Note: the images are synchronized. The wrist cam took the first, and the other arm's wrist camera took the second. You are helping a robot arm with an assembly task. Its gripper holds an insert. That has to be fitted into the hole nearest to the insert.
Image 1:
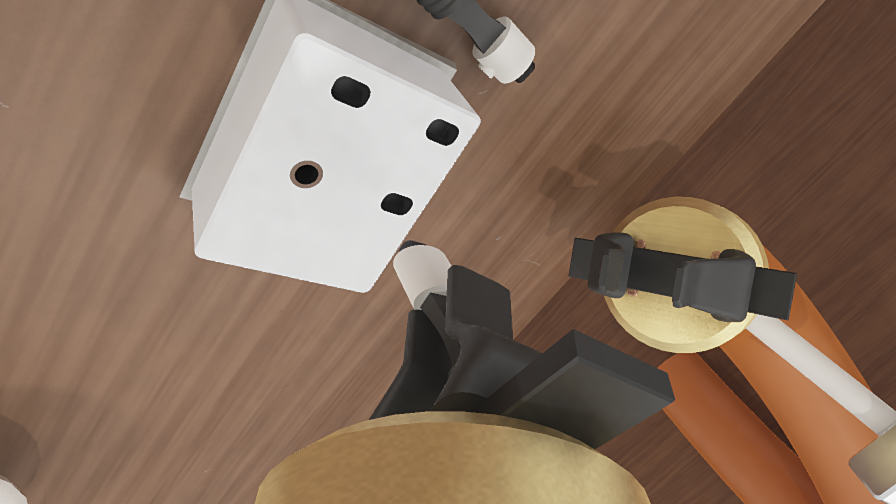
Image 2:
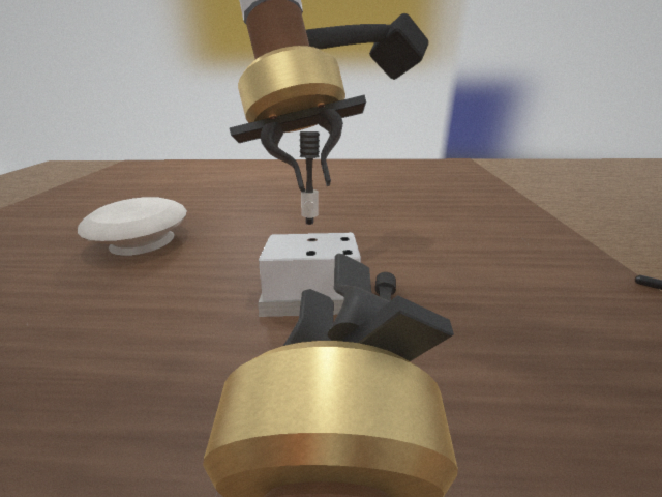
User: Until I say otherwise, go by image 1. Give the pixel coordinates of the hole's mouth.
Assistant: (396, 204)

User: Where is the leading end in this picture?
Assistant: (413, 249)

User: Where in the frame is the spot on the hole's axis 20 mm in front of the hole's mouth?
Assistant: (414, 242)

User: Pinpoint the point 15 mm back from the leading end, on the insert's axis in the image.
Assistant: (431, 282)

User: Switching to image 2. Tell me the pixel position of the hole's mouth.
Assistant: (311, 253)

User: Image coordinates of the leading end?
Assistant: (309, 222)

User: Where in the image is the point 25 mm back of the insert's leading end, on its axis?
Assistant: (309, 190)

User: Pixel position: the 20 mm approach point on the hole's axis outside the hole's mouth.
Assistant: (309, 228)

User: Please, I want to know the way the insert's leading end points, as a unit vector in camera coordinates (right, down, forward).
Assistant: [-0.02, 0.93, 0.36]

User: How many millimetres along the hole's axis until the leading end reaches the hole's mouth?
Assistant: 24.2 mm

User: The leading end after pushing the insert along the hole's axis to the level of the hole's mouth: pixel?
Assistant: (310, 252)

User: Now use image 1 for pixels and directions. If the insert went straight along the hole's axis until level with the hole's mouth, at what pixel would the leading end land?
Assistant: (392, 203)

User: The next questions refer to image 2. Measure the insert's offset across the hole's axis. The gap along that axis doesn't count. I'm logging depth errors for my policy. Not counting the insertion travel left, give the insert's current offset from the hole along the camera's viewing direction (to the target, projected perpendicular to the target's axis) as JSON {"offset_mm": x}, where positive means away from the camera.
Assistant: {"offset_mm": 1.9}

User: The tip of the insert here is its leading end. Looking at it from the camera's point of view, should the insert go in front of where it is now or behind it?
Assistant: front

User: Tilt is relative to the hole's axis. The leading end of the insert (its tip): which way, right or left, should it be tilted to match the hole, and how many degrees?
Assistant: Right, 2°

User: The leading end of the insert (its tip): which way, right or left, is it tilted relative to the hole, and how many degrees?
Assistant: Left, 2°

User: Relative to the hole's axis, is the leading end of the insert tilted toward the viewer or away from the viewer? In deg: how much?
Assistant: 1 degree away

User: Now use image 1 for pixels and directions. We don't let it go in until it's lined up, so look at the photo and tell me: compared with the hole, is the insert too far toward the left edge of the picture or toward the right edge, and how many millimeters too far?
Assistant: Toward the left edge, 1.3 mm

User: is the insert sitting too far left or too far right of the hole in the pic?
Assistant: too far left
